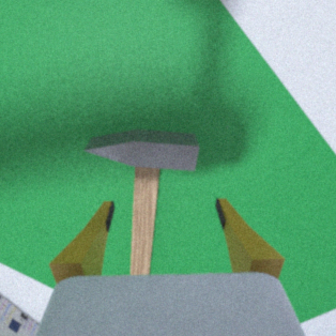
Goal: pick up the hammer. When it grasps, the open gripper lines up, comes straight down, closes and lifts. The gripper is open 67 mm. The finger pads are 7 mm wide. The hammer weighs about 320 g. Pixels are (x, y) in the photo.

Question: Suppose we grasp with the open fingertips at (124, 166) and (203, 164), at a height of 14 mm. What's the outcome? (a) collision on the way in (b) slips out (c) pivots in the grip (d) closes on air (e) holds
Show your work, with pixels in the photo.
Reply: Way in: clear.
The fingers overlap it by 9 mm from their tips.
Width at the pads: 49 mm
Once gripped, the pads press on it about 5° from head-on.
Weight: about 320 g
Center of mass: (150, 164), 16 mm horizontally from the middle of where it's gripped
The pads can hold that.
Answer: e
